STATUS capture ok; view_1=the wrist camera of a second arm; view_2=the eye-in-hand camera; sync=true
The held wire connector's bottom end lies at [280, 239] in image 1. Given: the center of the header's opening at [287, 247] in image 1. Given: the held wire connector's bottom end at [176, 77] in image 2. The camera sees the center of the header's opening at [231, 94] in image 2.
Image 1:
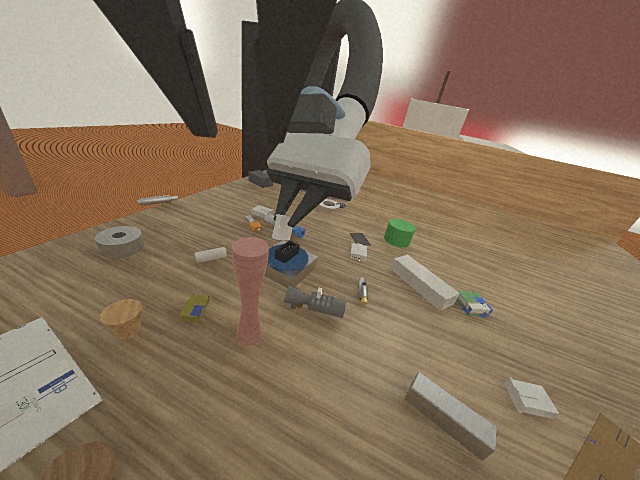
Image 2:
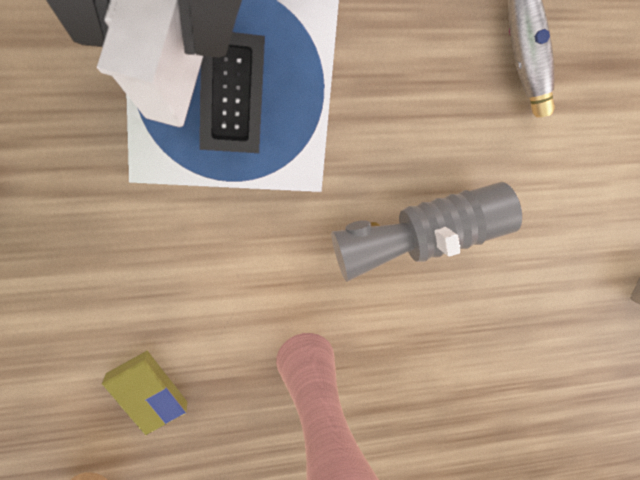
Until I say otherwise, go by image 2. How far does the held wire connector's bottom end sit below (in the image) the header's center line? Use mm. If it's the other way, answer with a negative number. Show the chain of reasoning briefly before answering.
Leading end at [176, 77], header at [231, 94]
Gap along the axis ≈ 4.3 mm
Pushed straight in, it lands at [178, 77]
Its miss has a component of 16.8 px up in the image
Scale that way ≈ 4.6 px/mm
Offset = 16.8 / 4.6 = 3.7 mm
Final answer: -3.7
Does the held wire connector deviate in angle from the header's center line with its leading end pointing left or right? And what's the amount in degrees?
4 deg right
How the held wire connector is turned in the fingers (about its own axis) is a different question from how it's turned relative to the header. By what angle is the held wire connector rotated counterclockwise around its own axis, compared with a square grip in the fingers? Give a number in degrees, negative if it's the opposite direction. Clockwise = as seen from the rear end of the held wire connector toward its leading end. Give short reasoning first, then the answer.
Across its leading end, its midline runs from [156, 72] to [195, 82]
Square in the fingers, that would run from [156, 75] to [196, 78]
So it's rolled about 12° clockwise
Final answer: -12
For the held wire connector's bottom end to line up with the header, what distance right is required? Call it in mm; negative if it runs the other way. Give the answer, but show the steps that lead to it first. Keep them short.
Leading end at [176, 77], header at [231, 94]
Gap along the axis ≈ 4.3 mm
Pushed straight in, it lands at [178, 77]
Its miss has a component of 52.2 px left
Scale that way ≈ 4.48 px/mm
Offset = 52.2 / 4.48 = 11.7 mm
Final answer: 11.7
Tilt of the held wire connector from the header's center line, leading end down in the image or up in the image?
Down
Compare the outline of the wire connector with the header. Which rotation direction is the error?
Clockwise
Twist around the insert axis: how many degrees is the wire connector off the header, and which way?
12°, clockwise
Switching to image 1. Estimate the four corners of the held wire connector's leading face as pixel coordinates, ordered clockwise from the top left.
[271, 237], [284, 238], [290, 240], [276, 239]
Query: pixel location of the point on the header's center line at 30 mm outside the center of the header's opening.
[290, 223]
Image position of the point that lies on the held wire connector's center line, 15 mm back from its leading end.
[283, 226]
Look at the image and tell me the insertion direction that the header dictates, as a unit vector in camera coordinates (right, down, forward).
[-0.17, 0.85, 0.50]
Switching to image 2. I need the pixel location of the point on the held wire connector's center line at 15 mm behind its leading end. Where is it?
[160, 44]
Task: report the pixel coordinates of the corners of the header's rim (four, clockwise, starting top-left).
[213, 42], [252, 46], [248, 141], [211, 139]
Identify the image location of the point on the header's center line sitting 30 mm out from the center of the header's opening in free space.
[233, 99]
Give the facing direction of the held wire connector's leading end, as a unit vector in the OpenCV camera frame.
[-0.09, 0.08, 0.99]
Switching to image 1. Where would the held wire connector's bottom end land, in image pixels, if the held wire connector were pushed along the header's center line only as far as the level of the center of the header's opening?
[280, 242]
